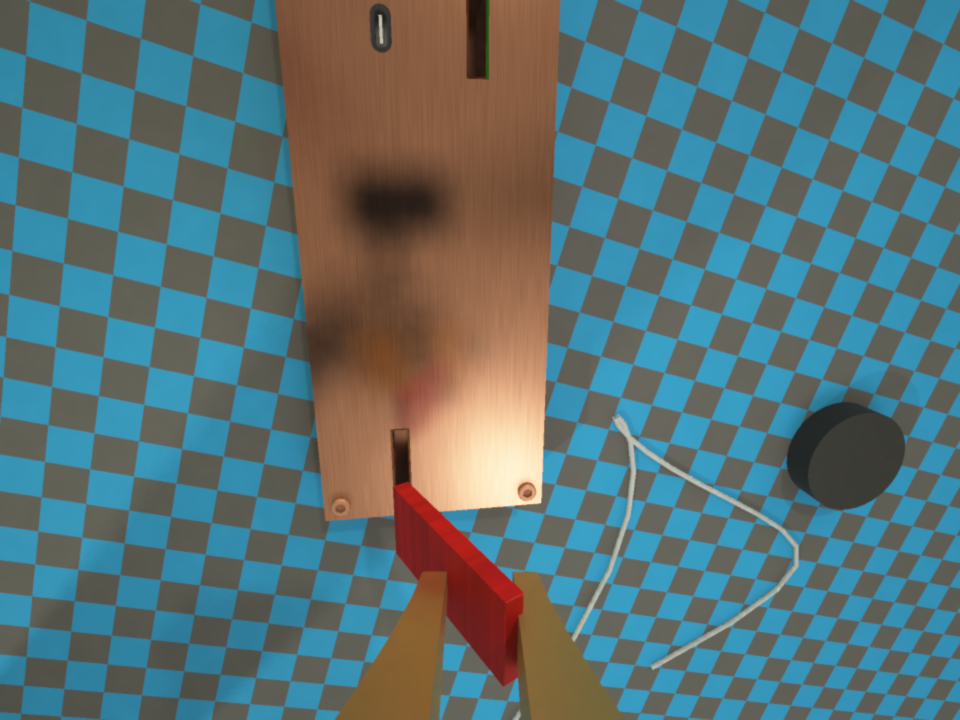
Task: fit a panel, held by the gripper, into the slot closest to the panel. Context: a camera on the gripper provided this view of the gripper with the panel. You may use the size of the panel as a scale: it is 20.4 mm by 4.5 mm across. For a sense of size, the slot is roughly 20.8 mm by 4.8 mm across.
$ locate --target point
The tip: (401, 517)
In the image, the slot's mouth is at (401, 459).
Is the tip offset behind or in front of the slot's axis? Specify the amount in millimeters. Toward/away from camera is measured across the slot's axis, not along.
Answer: behind, 0.1 mm
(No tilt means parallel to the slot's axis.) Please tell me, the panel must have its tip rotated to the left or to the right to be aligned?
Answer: To the right.
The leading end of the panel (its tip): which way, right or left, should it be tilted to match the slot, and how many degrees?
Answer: Right, 26°
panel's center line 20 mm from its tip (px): (438, 558)
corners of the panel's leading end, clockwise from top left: (392, 486), (407, 481), (410, 546), (395, 552)
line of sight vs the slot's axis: 27 degrees
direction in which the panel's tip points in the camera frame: [-0.56, -0.24, 0.79]
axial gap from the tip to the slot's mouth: 33.3 mm
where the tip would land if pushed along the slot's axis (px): (401, 460)
